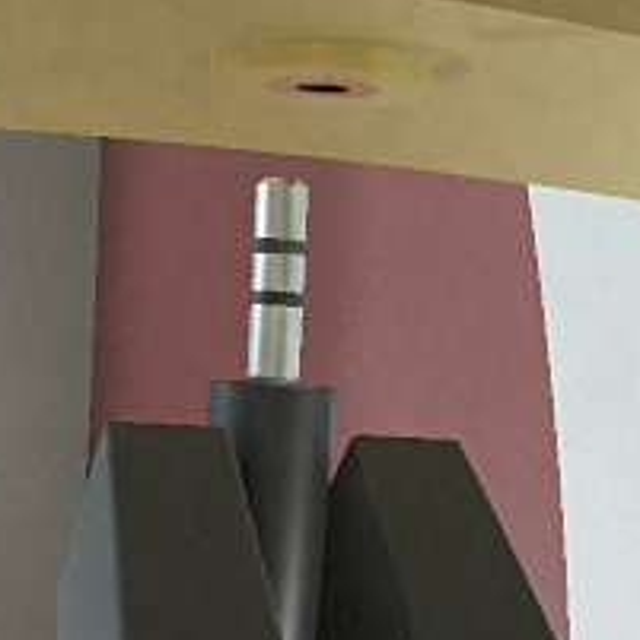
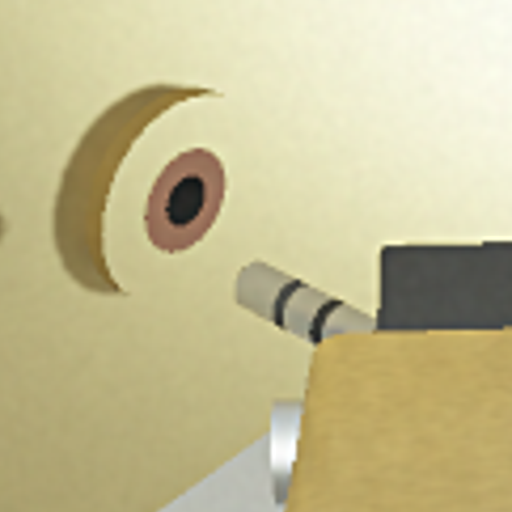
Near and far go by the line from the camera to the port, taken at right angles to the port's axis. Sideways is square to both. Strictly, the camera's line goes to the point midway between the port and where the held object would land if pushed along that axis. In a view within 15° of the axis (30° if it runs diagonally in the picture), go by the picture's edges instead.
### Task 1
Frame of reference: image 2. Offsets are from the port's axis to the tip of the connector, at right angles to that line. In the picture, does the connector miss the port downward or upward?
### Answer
It misses downward in the picture.

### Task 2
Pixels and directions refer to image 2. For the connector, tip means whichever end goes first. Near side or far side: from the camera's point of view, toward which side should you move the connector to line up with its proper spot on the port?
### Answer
Near side
